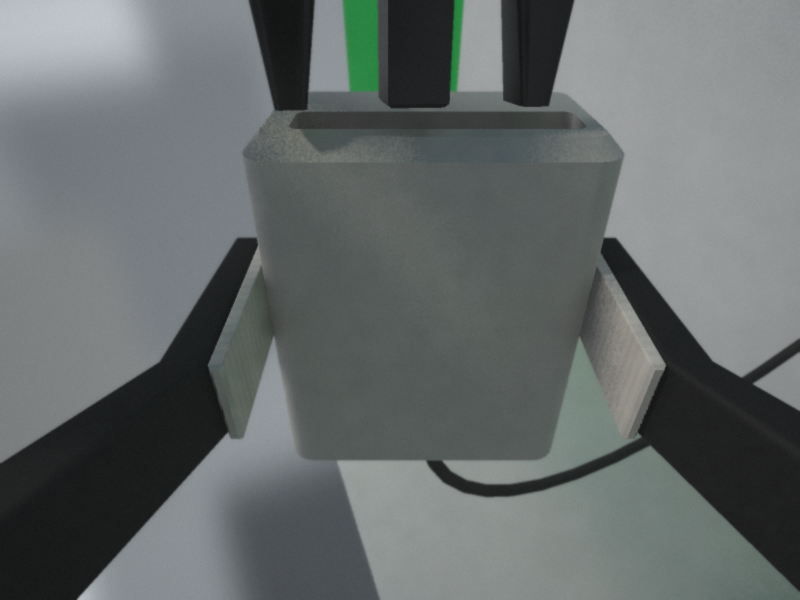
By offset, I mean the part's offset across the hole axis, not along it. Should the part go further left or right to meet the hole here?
right

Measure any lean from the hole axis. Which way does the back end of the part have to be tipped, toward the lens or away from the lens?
Toward the lens

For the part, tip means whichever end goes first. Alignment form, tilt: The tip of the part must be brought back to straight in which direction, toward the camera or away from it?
The tip must be brought back 7° away from the camera.

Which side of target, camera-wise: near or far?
Near.
